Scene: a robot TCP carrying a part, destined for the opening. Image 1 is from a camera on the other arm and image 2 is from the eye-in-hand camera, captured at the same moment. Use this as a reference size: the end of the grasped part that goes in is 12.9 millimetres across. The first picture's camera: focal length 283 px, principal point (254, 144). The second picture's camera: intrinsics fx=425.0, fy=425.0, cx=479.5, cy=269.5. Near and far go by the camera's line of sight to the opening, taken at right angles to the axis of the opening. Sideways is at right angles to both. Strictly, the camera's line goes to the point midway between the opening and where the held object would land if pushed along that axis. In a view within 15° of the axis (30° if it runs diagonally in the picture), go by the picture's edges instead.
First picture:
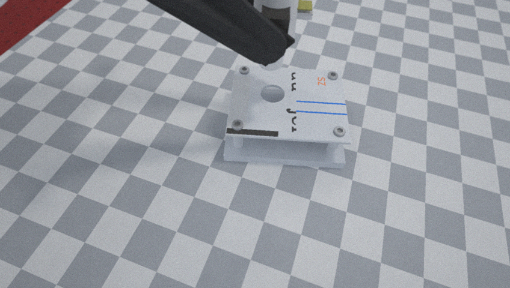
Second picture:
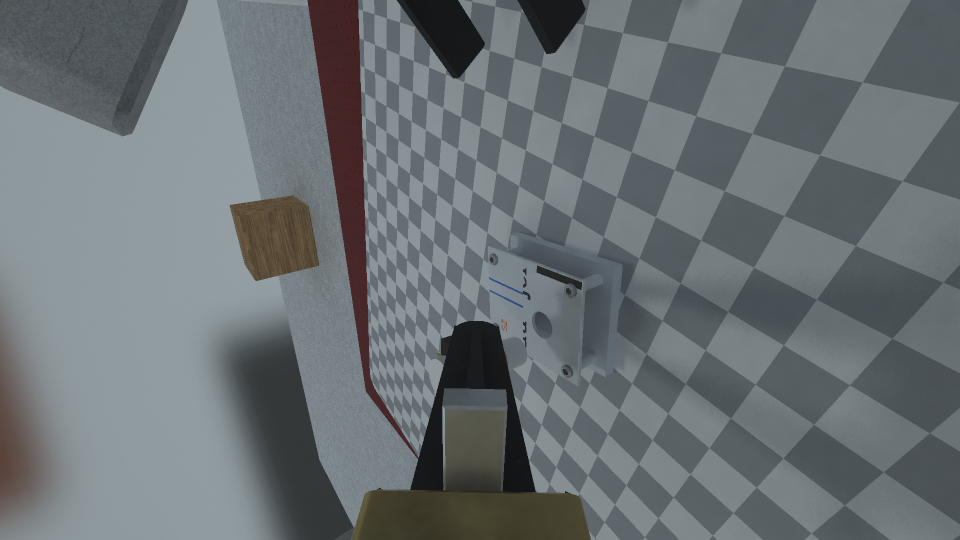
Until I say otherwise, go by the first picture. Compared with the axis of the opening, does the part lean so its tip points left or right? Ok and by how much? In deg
left, 1 degree
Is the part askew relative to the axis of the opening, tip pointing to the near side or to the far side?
far side
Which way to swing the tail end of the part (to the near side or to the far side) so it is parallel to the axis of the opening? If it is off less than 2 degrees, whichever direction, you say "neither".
far side
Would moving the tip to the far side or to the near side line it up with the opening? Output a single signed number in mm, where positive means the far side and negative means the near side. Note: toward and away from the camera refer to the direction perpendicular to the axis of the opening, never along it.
-5.0
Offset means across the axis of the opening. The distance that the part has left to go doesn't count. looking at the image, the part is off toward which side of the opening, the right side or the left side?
the left side
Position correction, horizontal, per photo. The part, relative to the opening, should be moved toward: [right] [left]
Right
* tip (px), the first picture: (270, 61)
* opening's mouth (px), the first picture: (272, 93)
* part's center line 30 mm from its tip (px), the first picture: (275, 7)
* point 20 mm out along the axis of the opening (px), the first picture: (275, 64)
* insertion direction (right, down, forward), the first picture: [-0.02, 0.55, 0.84]
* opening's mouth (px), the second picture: (541, 325)
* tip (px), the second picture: (517, 350)
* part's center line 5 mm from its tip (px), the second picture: (508, 353)
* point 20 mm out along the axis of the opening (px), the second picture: (508, 340)
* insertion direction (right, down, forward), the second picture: [0.80, -0.25, 0.55]
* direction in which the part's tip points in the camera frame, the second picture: [0.80, -0.18, 0.57]
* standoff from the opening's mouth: 16.9 mm
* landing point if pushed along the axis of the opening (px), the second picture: (545, 337)
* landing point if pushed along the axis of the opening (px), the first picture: (268, 86)
